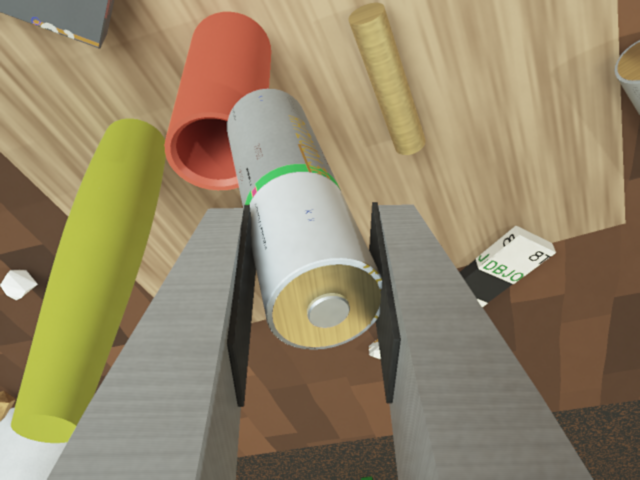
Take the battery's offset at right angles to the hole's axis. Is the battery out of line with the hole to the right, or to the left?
right
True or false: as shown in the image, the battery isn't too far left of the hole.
True
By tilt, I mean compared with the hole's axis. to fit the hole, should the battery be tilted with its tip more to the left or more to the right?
right
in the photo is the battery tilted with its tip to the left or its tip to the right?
left
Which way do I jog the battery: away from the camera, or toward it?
away
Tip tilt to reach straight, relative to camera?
11.5° toward the camera.
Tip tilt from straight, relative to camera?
11.5° away from the camera.
